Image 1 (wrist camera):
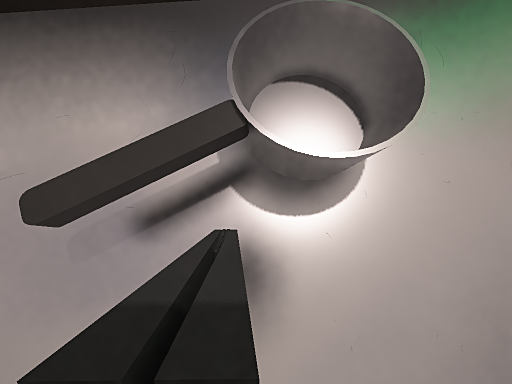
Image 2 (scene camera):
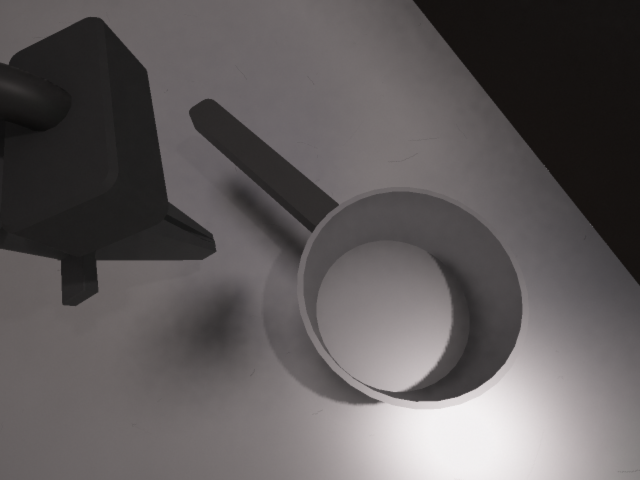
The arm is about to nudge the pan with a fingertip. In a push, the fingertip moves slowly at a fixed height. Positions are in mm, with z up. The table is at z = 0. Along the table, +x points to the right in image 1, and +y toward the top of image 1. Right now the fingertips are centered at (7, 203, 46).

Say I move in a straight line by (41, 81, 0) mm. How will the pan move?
It slides along with almost no turn.
